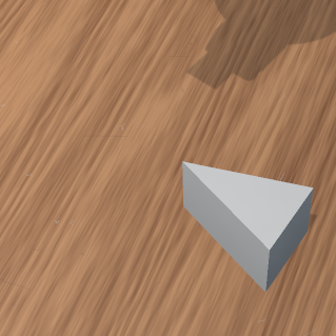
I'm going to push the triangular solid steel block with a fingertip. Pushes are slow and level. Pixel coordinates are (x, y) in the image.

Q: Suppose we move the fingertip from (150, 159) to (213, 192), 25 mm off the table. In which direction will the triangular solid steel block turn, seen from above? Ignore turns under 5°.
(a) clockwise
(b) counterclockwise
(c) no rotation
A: c
